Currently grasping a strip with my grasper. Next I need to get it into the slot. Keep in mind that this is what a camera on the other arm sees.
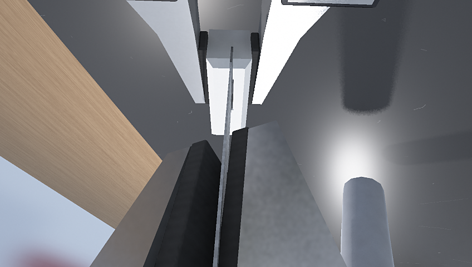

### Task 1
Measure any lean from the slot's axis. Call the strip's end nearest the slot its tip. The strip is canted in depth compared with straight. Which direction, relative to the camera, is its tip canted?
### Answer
Away from the camera
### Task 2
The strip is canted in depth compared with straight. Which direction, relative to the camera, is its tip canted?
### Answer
Away from the camera
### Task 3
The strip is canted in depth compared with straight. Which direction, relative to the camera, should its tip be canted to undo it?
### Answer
Toward the camera
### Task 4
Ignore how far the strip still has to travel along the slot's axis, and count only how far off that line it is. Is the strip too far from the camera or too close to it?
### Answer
Too close to the camera, by 13.4 mm.
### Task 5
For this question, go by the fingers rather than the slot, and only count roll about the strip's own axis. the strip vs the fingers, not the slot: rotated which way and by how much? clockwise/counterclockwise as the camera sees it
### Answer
clockwise, 25°
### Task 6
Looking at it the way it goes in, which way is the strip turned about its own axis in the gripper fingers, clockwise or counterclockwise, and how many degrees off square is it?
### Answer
25° clockwise
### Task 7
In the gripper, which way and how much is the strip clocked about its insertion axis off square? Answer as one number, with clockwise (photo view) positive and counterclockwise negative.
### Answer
25°
